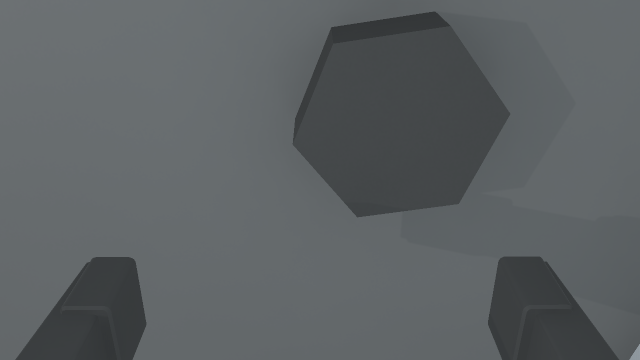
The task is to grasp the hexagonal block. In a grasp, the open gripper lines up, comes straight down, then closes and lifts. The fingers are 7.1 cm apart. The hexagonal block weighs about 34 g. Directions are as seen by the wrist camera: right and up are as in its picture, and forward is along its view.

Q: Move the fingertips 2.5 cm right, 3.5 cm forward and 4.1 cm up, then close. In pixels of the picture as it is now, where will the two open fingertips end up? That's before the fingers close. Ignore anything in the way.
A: [276, 110] and [545, 109]

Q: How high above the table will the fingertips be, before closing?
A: 1.0 cm

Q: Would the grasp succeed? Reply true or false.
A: true

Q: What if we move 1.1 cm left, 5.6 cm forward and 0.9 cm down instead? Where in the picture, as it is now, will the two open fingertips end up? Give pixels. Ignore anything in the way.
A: [163, 286] and [398, 286]

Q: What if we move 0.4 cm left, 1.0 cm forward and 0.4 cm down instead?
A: [138, 300] and [459, 299]

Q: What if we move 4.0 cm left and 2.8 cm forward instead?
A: [18, 270] and [299, 269]

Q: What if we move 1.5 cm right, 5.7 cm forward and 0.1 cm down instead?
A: [250, 259] and [483, 258]

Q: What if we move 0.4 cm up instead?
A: [141, 273] and [492, 272]
